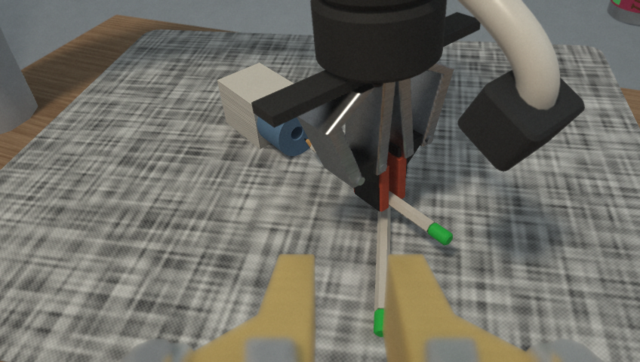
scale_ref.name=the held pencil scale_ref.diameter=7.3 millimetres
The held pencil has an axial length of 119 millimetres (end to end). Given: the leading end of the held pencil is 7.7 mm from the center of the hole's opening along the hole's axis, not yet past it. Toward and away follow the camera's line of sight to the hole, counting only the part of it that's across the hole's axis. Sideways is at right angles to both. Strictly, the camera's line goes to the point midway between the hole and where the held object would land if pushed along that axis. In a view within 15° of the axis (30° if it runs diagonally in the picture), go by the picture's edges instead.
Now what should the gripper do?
It's lined up and straight, so push it straight in.
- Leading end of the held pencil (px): [304, 138]
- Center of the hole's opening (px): [297, 133]
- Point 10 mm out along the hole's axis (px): [306, 140]
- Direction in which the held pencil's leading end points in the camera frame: [-0.64, -0.48, 0.60]
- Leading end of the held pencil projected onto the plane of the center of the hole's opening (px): [297, 133]
